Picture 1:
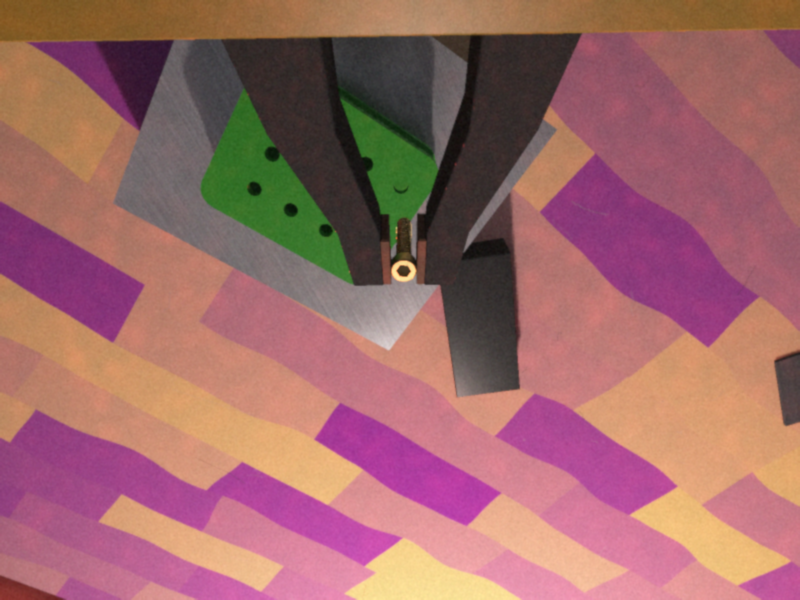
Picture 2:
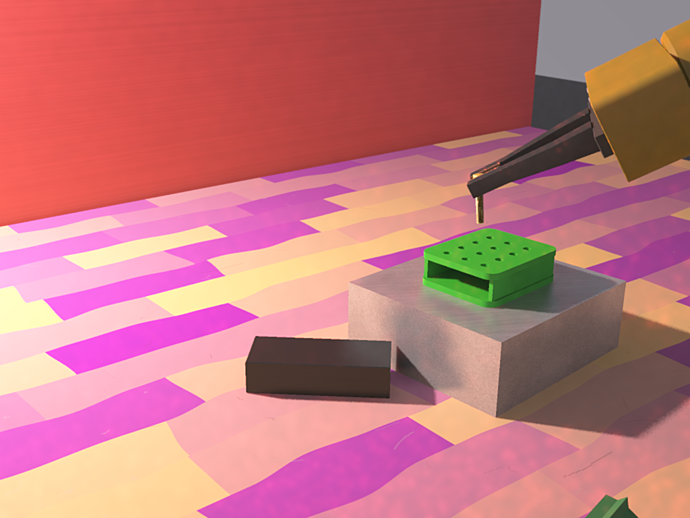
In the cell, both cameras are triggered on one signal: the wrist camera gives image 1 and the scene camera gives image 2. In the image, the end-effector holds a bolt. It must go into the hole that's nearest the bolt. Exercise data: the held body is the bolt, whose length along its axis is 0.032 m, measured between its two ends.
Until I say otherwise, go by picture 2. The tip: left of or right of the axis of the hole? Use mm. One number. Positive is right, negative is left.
-5

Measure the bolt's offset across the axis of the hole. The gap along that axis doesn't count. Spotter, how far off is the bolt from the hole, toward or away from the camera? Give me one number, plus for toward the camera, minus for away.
+1 mm

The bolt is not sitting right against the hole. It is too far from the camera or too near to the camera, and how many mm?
Too near to the camera, by 1 mm.

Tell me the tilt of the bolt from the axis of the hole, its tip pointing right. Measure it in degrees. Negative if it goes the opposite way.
5

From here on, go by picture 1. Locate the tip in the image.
(404, 223)

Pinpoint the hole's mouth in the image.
(400, 186)

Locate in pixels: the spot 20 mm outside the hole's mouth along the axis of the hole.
(400, 202)

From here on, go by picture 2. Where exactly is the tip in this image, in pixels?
(480, 222)

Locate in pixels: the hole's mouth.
(484, 265)

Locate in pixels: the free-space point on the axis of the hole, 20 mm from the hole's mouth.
(486, 236)

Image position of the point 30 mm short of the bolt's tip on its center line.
(479, 177)

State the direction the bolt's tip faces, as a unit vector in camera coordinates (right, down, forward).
[0.08, 0.94, 0.32]

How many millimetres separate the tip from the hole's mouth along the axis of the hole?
29 mm

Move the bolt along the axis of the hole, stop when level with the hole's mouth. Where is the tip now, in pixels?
(477, 265)

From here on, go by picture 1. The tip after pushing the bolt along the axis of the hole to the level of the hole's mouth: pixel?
(403, 197)

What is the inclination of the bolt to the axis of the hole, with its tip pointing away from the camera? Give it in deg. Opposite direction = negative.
-5

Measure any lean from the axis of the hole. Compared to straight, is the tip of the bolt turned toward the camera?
Yes
